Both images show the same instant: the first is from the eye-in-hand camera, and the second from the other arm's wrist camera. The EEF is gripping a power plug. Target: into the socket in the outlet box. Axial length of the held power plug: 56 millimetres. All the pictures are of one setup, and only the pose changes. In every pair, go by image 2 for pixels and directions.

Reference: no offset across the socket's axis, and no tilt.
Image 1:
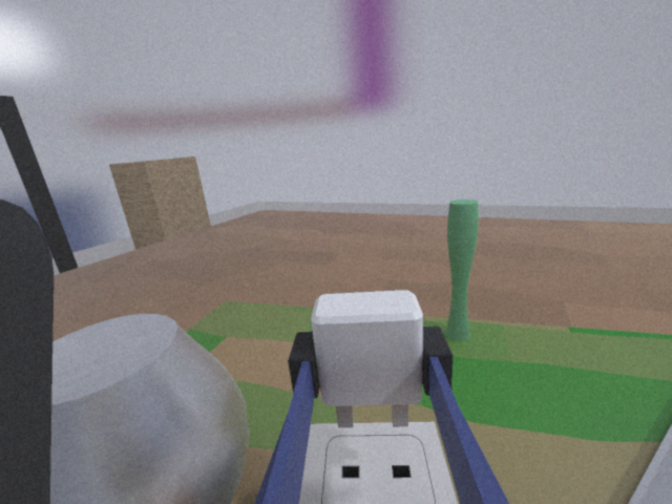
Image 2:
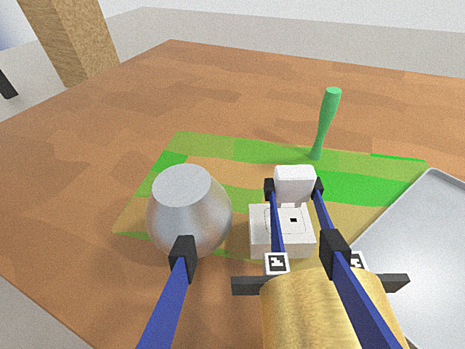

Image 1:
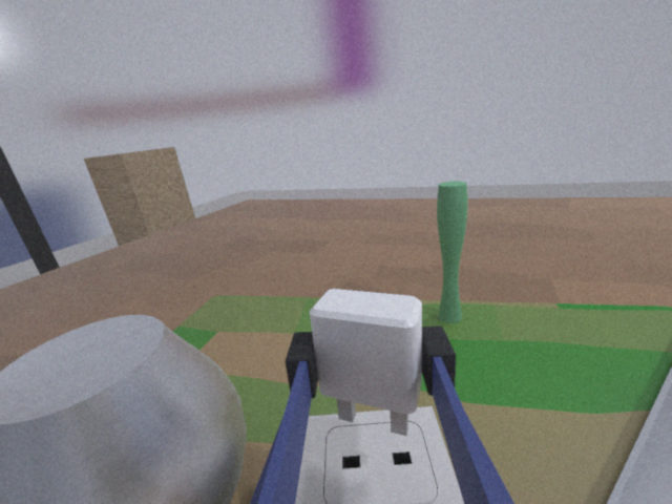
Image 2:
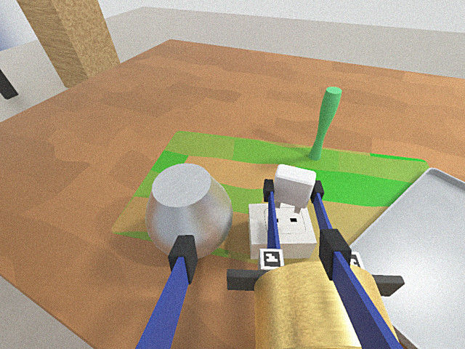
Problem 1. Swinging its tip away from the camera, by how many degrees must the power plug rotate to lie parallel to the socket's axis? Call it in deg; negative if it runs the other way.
3

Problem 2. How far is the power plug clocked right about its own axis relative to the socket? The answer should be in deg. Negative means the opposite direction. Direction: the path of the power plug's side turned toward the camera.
-20

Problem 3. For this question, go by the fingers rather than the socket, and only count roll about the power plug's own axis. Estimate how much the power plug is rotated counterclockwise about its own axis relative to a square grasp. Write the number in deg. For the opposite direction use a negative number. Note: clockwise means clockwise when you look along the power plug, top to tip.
-18

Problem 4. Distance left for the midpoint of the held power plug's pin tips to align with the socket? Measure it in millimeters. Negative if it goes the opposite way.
0.1
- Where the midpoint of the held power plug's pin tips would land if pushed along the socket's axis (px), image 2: (284,220)
